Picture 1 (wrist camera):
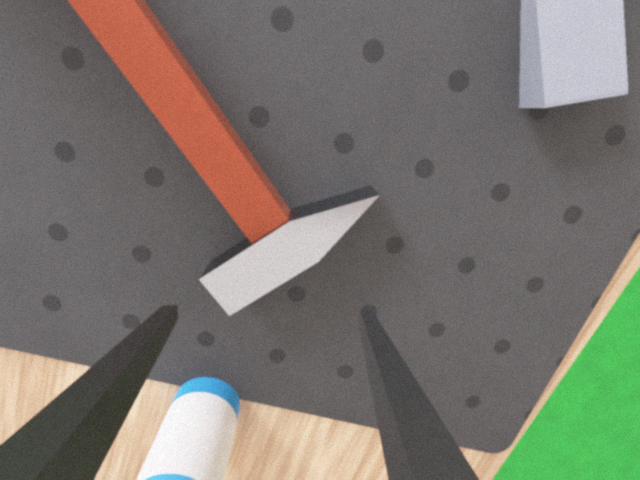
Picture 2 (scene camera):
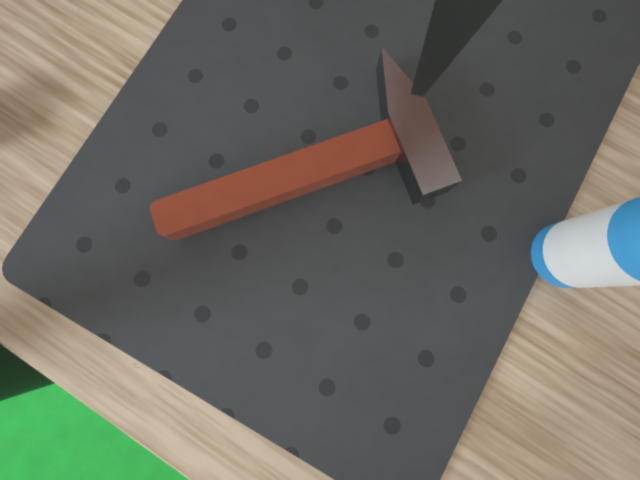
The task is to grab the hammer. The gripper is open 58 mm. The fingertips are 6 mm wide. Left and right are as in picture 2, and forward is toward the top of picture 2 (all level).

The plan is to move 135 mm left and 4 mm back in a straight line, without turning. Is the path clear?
Yes
